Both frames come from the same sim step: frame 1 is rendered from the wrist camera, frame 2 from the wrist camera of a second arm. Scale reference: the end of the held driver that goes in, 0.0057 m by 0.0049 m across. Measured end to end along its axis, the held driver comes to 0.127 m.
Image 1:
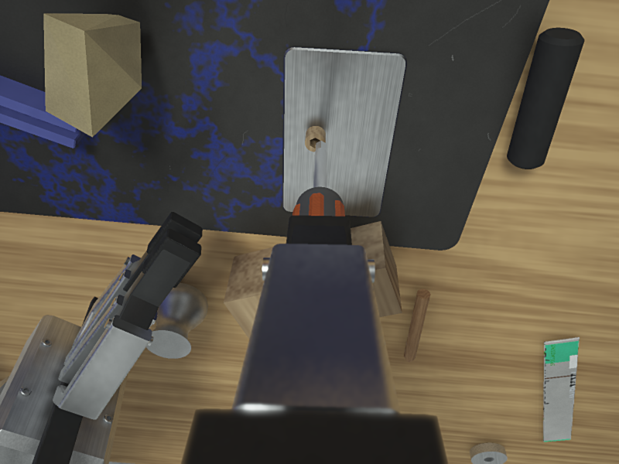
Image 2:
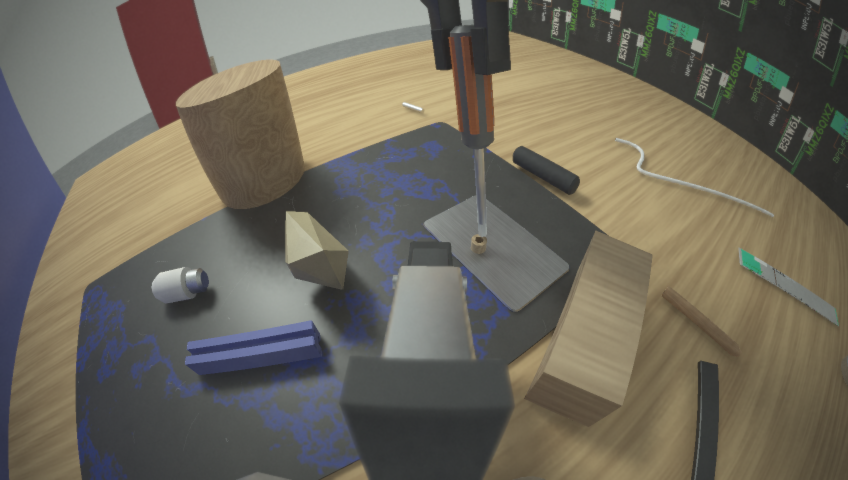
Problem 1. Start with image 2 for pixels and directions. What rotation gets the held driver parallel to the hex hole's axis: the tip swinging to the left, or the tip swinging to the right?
left
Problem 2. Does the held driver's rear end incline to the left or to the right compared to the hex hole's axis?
left
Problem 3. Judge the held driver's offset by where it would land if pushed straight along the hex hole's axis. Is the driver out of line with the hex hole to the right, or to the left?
right
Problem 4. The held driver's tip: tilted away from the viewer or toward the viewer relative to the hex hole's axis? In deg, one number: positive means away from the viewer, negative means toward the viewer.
-7.5
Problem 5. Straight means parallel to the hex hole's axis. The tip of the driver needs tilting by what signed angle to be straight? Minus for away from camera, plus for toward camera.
-7.5°
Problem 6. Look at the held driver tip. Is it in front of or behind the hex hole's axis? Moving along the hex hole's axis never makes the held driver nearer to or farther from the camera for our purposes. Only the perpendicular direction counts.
behind
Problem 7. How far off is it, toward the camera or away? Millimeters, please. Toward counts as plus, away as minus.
-2.3 mm
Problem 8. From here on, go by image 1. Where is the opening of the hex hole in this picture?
[315, 143]
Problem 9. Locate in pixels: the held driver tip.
[320, 145]
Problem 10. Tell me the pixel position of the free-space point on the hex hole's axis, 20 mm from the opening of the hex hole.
[313, 165]
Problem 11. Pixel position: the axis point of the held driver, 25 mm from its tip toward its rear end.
[320, 166]
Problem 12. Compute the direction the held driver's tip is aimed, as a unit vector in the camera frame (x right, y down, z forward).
[0.03, -0.51, 0.86]
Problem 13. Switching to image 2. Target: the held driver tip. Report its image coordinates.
[482, 234]
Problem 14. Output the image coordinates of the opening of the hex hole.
[479, 239]
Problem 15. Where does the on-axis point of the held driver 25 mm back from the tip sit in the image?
[481, 201]
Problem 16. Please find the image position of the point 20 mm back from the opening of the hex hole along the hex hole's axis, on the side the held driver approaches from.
[481, 217]
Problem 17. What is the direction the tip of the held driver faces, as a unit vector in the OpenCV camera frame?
[0.13, 0.78, 0.61]
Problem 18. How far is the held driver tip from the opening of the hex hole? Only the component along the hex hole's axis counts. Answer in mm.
2.6 mm
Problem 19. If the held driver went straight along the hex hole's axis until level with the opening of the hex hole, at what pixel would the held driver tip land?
[482, 237]
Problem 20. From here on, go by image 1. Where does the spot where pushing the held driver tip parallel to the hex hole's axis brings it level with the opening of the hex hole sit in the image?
[321, 143]
